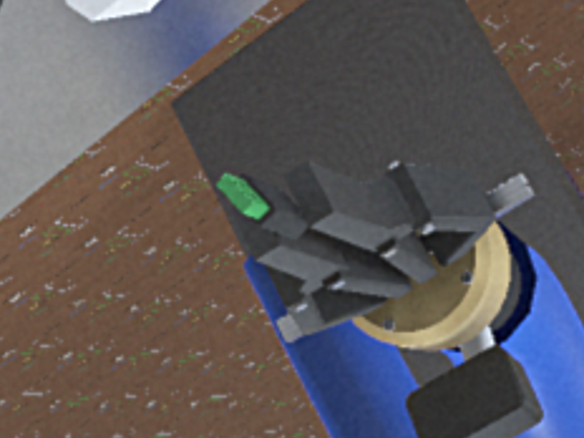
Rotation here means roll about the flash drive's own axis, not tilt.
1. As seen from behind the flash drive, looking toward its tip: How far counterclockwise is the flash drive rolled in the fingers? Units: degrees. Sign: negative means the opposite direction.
-16
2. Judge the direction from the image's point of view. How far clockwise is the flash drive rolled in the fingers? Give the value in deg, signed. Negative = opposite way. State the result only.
-16
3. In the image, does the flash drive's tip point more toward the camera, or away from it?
toward
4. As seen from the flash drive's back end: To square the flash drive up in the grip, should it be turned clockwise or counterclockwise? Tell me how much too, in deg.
counterclockwise, 16 deg
